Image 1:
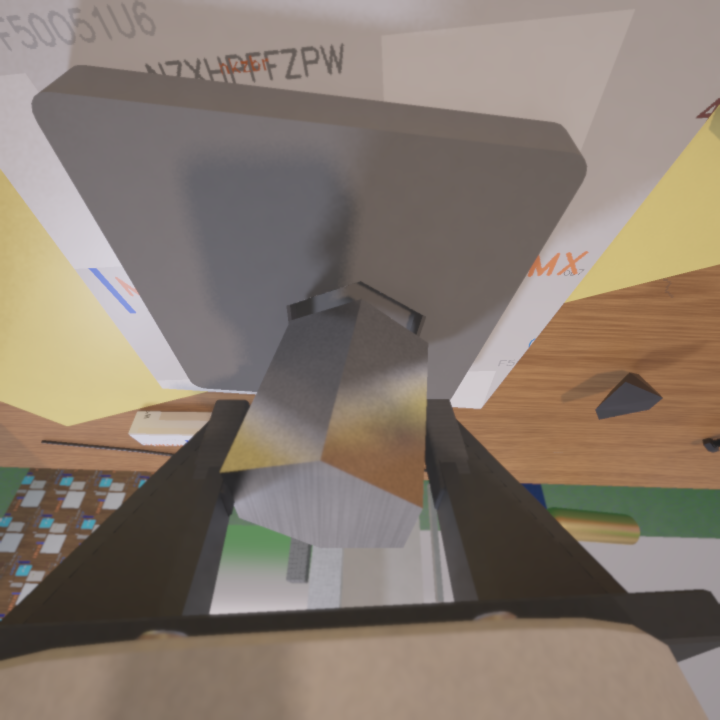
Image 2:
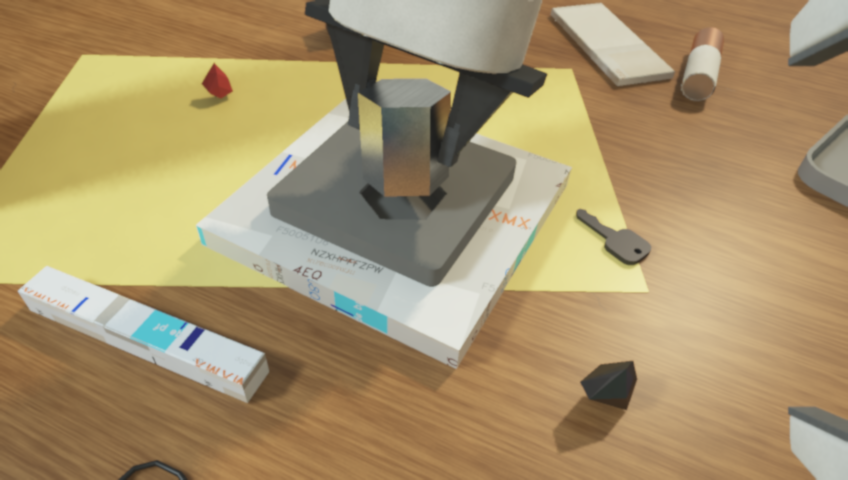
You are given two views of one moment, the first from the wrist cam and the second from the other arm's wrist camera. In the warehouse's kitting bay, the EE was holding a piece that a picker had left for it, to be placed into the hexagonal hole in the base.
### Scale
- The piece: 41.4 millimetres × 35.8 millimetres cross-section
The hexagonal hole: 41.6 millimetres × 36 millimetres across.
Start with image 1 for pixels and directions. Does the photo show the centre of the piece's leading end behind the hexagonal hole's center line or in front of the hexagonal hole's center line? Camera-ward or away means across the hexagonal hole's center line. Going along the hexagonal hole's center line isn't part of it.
In front
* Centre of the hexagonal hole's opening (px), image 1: (354, 336)

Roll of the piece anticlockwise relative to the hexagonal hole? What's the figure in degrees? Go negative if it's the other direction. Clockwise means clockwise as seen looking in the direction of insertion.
1

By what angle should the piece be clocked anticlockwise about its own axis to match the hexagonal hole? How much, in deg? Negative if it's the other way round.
-1

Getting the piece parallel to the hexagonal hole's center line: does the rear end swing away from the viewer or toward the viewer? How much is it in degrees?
10° away

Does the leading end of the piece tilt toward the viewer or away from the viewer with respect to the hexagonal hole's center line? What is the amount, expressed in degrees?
10° away
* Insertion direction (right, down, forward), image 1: [0.02, -0.83, 0.56]
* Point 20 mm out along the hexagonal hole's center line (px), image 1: (351, 396)
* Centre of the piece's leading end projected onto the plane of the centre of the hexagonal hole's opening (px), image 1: (357, 334)
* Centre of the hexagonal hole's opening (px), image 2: (403, 192)
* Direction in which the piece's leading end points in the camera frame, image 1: [0.14, -0.70, 0.70]

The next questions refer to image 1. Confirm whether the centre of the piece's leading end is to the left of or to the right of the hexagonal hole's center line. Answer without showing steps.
Right
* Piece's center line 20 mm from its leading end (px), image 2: (405, 139)
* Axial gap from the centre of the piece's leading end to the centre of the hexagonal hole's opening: 9.2 mm
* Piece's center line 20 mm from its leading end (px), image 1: (342, 418)
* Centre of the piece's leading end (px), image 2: (406, 177)
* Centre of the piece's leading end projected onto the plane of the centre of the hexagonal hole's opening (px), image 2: (405, 192)

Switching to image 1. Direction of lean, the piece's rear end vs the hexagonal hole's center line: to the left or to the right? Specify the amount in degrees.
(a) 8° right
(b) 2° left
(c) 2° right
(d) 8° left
d
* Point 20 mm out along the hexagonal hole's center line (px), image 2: (404, 160)
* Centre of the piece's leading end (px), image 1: (356, 360)

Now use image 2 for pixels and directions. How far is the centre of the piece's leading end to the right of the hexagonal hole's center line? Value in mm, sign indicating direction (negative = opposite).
1.2
